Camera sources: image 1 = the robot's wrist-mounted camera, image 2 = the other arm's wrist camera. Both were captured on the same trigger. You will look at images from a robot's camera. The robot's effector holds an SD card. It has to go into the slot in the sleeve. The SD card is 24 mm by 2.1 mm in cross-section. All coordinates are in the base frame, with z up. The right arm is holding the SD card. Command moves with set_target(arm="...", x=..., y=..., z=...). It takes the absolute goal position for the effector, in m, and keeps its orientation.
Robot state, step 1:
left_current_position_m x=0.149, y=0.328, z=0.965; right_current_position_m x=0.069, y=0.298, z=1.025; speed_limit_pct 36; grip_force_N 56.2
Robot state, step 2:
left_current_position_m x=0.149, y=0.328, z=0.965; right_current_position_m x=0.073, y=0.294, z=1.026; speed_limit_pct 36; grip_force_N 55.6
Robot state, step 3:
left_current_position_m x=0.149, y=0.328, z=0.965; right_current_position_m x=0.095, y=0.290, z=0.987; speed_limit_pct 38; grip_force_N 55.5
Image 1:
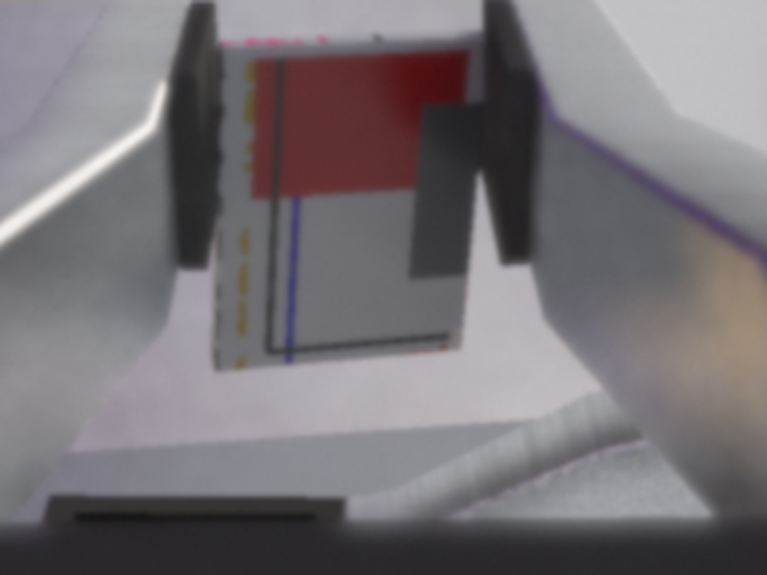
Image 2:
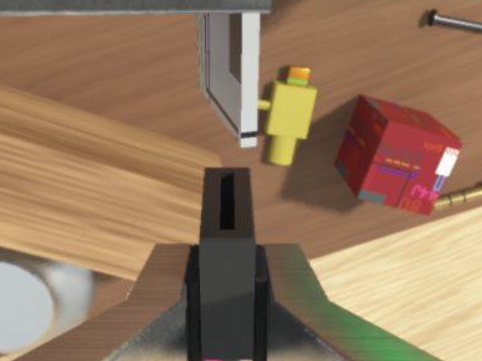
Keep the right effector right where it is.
set_target(arm="right", x=0.095, y=0.290, z=0.987)
